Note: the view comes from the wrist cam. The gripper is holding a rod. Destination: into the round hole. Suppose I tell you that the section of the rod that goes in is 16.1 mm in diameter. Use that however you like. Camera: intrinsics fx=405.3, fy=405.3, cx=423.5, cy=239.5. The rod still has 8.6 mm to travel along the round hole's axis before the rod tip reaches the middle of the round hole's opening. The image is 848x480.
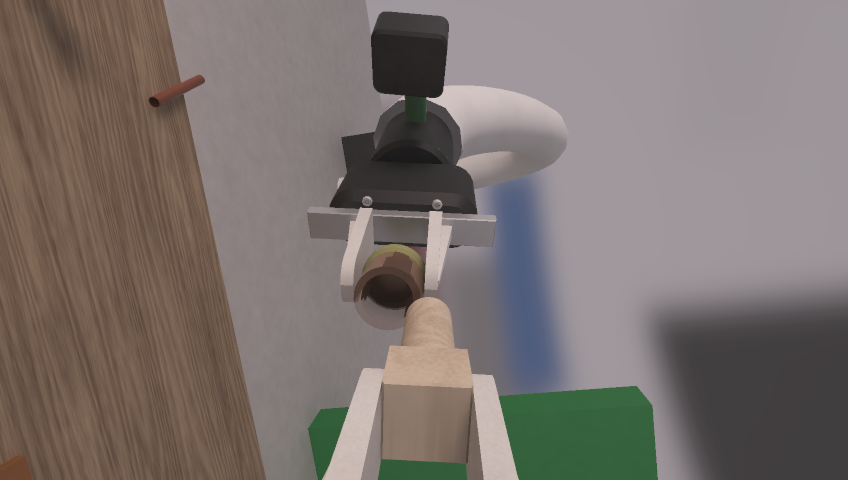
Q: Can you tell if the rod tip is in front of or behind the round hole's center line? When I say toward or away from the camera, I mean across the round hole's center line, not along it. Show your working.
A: Leading end at (428,318), round hole at (387,298)
Gap along the axis ≈ 8.6 mm
Pushed straight in, it lands at (429,309)
Its miss has a component of 2.1 px away from the viewer
Scale that way ≈ 2.53 px/mm
Offset = 2.1 / 2.53 = 0.8 mm
So: behind
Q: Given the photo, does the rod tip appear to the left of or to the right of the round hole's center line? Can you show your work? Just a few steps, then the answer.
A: Leading end at (428,318), round hole at (387,298)
Gap along the axis ≈ 8.6 mm
Pushed straight in, it lands at (429,309)
Its miss has a component of 43.2 px to the right
Scale that way ≈ 2.69 px/mm
Offset = 43.2 / 2.69 = 16.1 mm
So: right
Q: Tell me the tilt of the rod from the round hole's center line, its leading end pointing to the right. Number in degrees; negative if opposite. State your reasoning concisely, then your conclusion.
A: Leading end at (428,318)
50 mm back along its center line: (426,405)
If it were straight, that would be at (423,406)
The difference has a component of 2.9 px to the right
At about 4.32 px/mm, that's 2.9 / 4.32 = 0.7 mm
Its rear end leans asin(0.7 / 50) = 1° that way, so its leading end points to the left
So: -1
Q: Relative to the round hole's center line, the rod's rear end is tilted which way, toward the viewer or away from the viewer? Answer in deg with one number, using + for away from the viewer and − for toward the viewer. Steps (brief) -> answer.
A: If it were straight, the rod would be seen about 24° from end-on
It's seen about 23° from end-on
Its rear end leans 24 - 23 = 1° toward the viewer, so its leading end points away from the viewer
So: -1
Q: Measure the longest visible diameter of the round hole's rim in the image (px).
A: 52 px
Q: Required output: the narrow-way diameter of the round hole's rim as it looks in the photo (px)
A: 49 px
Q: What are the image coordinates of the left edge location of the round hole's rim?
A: (361,293)
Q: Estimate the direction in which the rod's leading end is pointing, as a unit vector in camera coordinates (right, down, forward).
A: [0.02, -0.21, 0.98]
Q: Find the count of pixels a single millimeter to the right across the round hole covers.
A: 2.7
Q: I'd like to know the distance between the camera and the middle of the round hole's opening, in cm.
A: 15.3 cm
